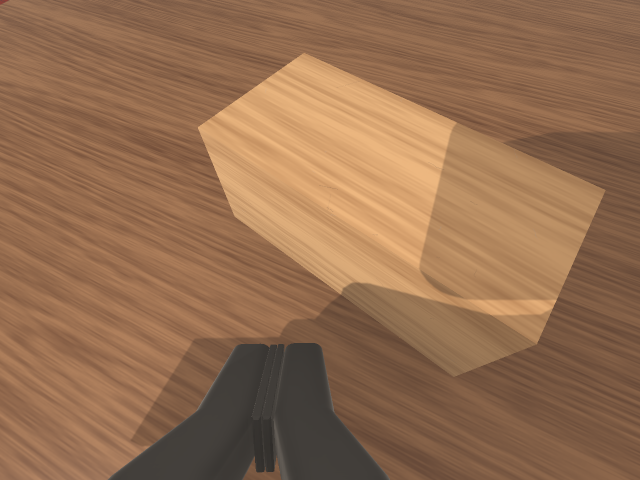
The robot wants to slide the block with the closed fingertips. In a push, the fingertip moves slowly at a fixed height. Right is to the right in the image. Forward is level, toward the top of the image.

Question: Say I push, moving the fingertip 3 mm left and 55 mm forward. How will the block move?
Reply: It slides, and turns clockwise by about 20° (seen from above).
